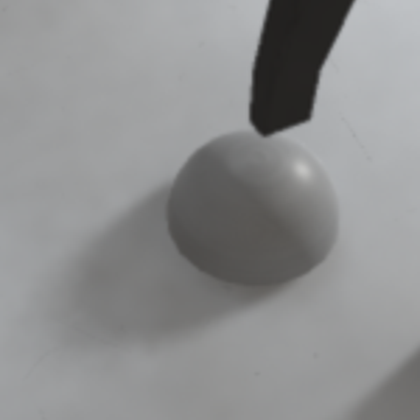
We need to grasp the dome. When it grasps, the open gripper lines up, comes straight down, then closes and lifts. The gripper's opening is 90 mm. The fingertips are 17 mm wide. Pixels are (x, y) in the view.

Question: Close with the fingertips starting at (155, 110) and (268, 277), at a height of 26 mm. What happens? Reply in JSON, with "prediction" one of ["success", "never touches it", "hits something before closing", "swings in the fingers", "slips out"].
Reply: {"prediction": "slips out"}
